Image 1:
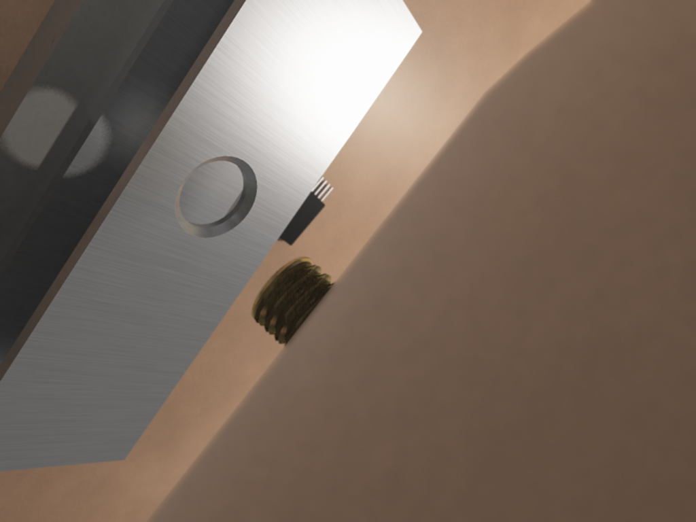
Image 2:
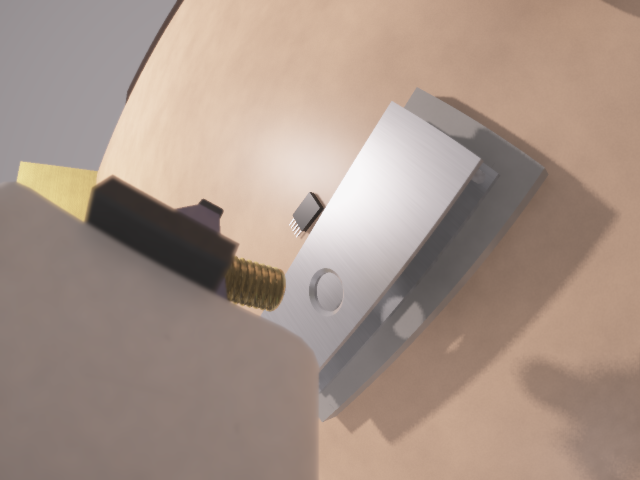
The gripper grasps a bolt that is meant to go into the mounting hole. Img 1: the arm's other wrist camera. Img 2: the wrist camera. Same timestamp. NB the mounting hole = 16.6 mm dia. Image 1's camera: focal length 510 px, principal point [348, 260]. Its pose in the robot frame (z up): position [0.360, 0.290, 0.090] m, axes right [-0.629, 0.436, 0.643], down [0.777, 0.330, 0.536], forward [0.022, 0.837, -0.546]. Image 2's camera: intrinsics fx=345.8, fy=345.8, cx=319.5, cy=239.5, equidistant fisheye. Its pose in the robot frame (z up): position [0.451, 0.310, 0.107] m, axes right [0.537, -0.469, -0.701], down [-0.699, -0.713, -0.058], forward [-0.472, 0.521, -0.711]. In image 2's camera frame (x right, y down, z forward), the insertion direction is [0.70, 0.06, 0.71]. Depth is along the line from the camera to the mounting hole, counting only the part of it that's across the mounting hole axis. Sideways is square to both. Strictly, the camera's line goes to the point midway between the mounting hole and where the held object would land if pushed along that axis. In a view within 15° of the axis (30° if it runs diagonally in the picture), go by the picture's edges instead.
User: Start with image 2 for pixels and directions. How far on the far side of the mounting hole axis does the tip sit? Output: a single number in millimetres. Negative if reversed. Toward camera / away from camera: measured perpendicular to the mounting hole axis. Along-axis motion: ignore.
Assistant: -3.7
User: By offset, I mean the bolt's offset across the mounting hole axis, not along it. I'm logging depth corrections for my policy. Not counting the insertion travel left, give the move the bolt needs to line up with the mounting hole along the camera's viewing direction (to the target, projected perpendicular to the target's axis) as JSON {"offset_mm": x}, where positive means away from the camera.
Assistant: {"offset_mm": 3.7}
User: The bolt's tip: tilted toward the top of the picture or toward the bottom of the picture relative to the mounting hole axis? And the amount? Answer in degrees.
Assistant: Down, 14 degrees
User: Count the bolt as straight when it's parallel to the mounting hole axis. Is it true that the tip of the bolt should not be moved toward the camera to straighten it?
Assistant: Yes
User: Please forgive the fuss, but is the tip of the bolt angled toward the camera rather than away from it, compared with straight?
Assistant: Yes
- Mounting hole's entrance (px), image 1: [218, 198]
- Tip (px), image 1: [280, 287]
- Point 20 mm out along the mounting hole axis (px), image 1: [268, 245]
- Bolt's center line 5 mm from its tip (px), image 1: [299, 304]
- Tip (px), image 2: [275, 290]
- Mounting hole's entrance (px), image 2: [325, 292]
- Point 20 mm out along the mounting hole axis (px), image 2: [288, 294]
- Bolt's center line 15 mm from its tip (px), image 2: [236, 280]
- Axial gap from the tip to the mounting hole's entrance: 29.3 mm
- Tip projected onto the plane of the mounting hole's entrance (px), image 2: [331, 287]
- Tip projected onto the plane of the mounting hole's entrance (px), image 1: [204, 212]
